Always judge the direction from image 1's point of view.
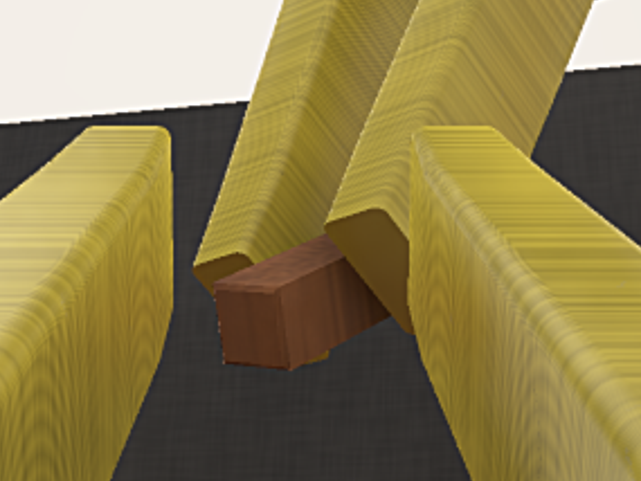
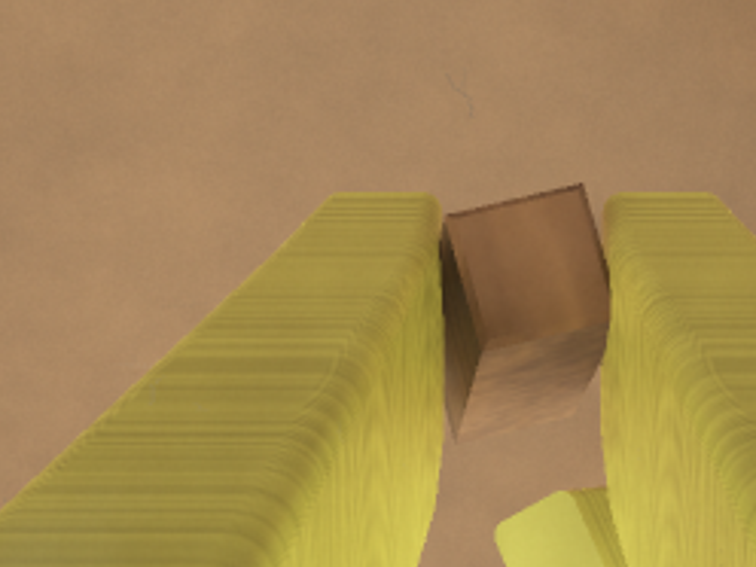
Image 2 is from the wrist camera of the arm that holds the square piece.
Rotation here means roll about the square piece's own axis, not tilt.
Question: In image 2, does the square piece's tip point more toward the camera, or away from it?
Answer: away
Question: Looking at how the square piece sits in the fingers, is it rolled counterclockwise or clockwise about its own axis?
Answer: clockwise
